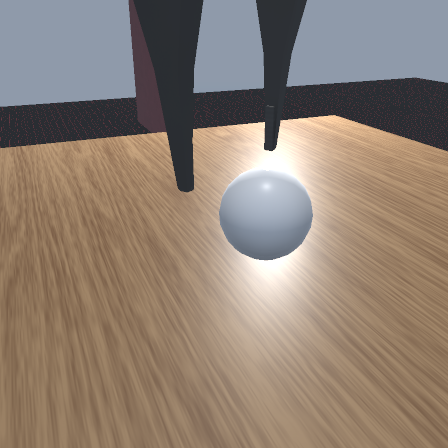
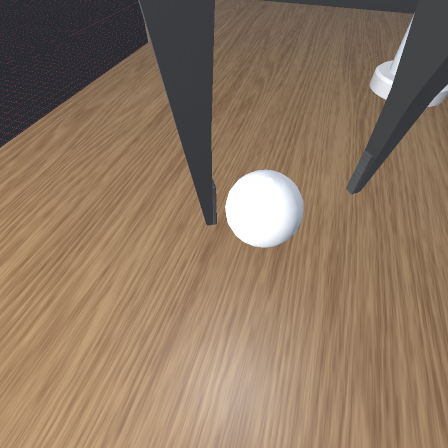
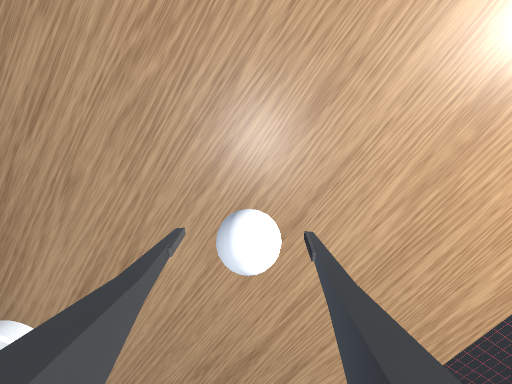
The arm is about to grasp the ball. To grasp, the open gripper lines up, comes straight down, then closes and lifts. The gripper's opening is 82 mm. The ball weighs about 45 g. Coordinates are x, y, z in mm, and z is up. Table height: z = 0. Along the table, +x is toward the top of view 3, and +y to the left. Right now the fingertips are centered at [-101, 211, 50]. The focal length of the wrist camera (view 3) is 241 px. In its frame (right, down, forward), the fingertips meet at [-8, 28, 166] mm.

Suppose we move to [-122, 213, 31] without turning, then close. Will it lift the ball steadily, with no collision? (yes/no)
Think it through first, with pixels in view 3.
Open fingertips: [192, 242] and [295, 245]
Their height above the table: 31 mm
Way in: clear.
The fingers overlap it by 22 mm from their tips.
Width at the pads: 51 mm
Once gripped, the pads press on it about 10° from head-on.
Weight: about 45 g
Center of mass: [248, 241], 0 mm horizontally from the middle of where it's gripped
The pads can hold that.
Answer: yes

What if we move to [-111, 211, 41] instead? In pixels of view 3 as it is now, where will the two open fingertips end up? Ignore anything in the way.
[190, 237] and [301, 240]

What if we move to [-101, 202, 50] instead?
[198, 231] and [317, 234]

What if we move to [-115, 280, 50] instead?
[91, 246] and [205, 250]

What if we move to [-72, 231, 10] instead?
[173, 175] and [273, 177]

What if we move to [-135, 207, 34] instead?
[200, 259] and [303, 262]

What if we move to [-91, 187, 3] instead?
[228, 194] and [323, 197]

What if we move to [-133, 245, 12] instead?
[163, 242] and [256, 245]

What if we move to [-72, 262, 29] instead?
[122, 181] and [232, 184]
